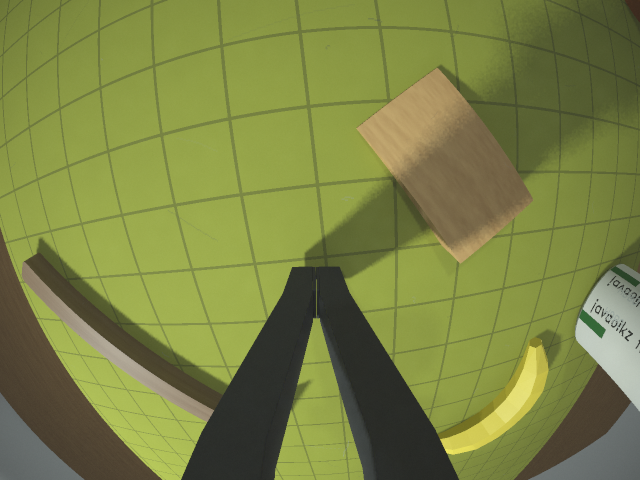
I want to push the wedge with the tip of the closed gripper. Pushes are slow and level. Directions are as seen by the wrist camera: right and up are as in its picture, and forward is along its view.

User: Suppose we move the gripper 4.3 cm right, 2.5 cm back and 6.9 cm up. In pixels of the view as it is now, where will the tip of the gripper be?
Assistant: [422, 111]

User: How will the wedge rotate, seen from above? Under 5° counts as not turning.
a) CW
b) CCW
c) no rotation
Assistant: a
